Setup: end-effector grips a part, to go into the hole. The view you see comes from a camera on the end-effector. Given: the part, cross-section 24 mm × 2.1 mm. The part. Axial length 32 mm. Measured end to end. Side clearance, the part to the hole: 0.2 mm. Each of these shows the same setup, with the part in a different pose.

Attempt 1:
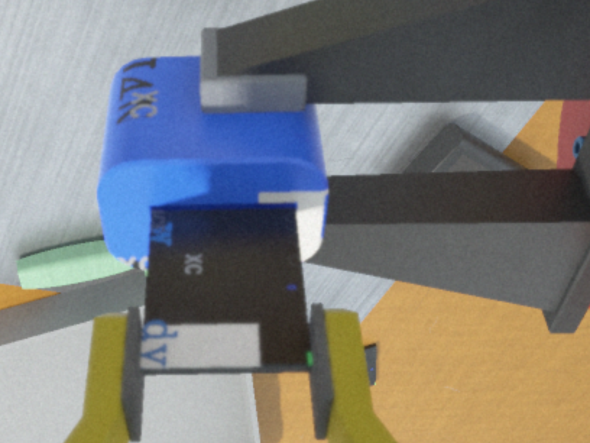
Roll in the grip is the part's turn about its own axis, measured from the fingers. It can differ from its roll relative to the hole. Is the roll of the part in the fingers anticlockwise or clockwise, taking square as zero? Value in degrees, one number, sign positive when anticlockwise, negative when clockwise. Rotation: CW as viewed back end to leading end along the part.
0
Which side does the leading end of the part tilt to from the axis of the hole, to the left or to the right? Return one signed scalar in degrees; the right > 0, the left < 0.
0
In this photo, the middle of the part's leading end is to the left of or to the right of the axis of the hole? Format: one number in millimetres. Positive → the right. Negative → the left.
0
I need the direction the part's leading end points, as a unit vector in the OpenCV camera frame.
[0.00, -0.78, 0.62]

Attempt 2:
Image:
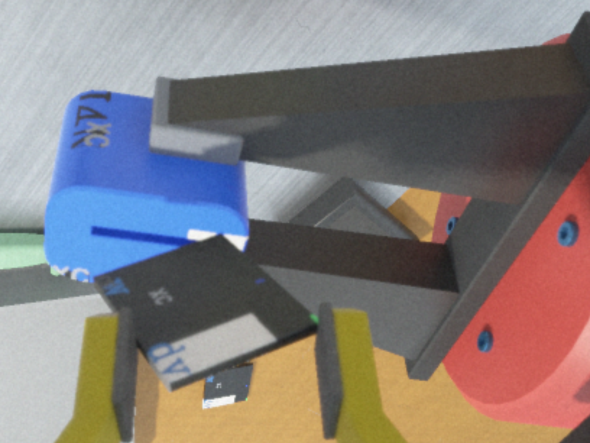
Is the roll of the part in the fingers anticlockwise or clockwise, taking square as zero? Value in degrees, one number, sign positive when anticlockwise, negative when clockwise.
5
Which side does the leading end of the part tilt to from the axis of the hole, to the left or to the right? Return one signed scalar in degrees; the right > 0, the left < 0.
-24
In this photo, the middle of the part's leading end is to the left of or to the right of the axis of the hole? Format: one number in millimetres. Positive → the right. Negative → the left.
1
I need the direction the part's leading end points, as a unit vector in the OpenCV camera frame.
[-0.43, -0.50, 0.76]

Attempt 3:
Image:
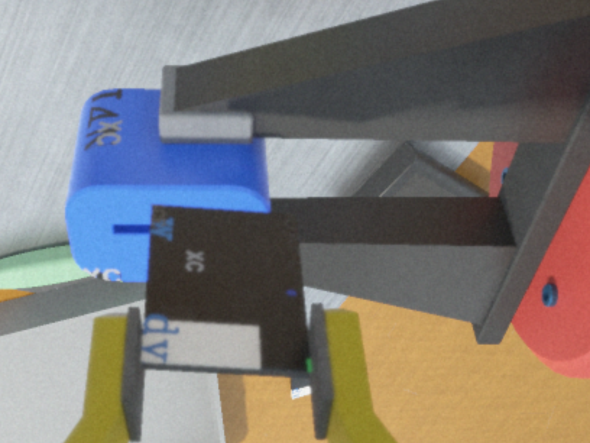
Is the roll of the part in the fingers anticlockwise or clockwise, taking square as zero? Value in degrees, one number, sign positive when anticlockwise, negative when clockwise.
-7
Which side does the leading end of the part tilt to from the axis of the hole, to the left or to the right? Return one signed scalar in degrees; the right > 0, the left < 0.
0
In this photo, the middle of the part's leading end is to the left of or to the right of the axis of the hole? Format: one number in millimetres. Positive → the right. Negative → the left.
8
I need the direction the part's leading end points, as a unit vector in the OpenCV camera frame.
[0.00, -0.79, 0.62]

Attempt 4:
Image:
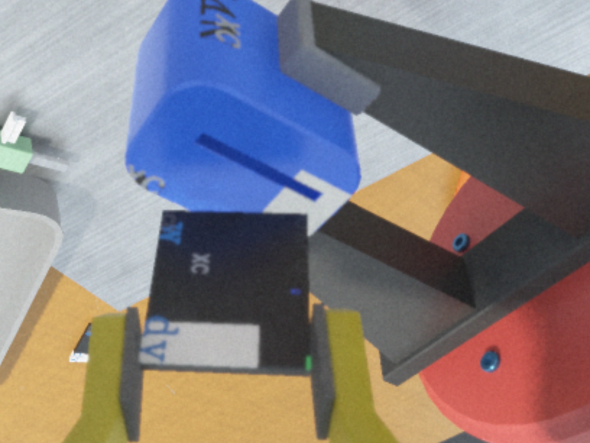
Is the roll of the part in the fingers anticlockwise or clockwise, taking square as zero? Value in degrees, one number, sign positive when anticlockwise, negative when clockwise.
0
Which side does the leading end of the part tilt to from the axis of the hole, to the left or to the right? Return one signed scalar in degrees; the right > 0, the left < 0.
3
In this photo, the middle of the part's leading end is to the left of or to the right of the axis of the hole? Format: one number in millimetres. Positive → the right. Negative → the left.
-4
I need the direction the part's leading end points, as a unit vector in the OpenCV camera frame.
[0.07, -0.77, 0.63]

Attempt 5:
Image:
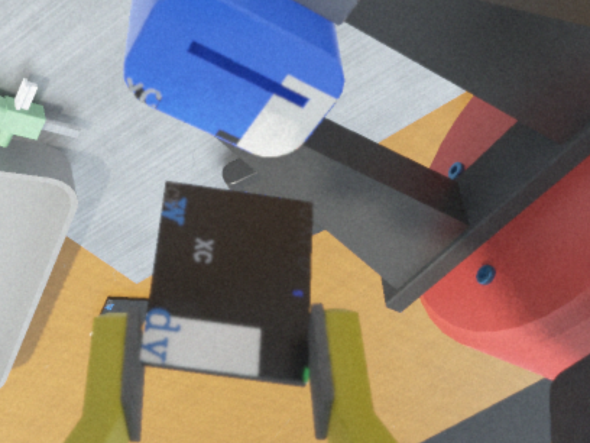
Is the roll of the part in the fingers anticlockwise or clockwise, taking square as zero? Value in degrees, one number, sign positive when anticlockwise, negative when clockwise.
-9
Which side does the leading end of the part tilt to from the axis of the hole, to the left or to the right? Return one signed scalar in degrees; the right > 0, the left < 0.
5
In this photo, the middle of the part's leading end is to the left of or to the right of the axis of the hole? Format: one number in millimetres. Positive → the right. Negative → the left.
-3
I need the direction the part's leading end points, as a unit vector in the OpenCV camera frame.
[0.09, -0.88, 0.47]

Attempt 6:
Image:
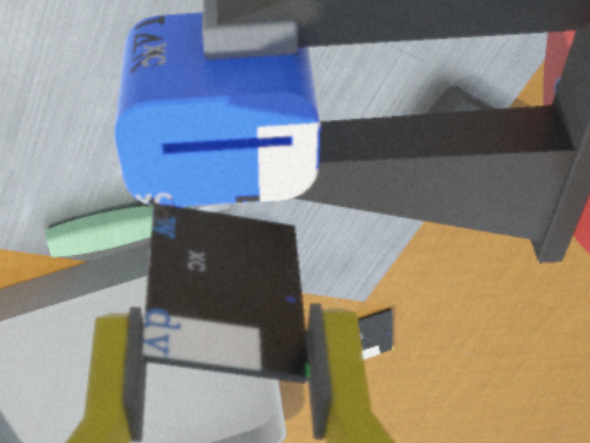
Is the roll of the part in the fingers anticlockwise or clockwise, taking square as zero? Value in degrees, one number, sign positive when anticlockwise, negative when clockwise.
-14
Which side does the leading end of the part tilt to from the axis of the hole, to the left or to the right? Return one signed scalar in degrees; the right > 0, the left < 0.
0
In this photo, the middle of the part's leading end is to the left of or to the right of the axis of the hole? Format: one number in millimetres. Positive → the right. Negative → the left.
-1
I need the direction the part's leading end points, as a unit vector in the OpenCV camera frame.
[0.01, -0.76, 0.65]

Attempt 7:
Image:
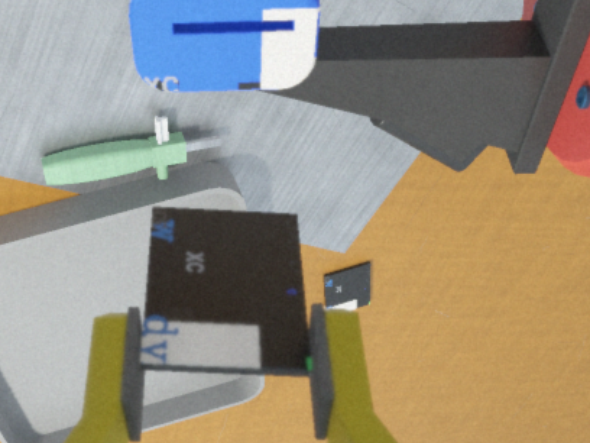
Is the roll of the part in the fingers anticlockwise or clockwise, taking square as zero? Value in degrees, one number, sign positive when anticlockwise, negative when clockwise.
-5
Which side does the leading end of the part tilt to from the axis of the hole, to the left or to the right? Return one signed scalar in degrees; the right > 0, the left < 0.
0
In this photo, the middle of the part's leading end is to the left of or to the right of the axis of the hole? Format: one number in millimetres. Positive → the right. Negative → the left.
-3
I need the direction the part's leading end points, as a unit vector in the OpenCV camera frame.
[0.01, -0.78, 0.63]

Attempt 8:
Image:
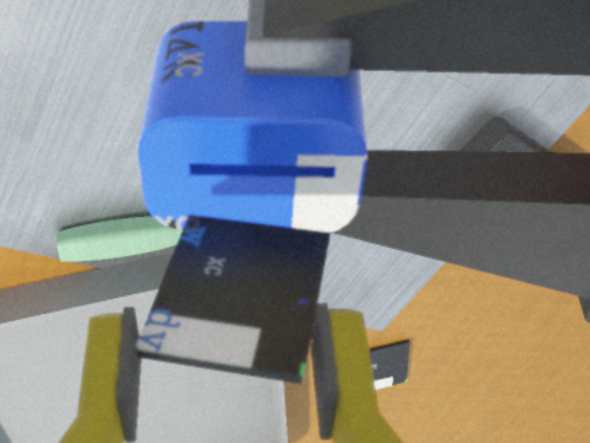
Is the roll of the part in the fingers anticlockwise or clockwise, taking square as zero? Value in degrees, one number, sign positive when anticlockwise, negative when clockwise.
-1
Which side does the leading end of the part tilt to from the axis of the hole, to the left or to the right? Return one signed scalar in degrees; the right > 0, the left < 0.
9
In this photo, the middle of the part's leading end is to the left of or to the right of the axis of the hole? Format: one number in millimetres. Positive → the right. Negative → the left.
0
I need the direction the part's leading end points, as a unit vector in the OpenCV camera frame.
[0.23, -0.70, 0.68]
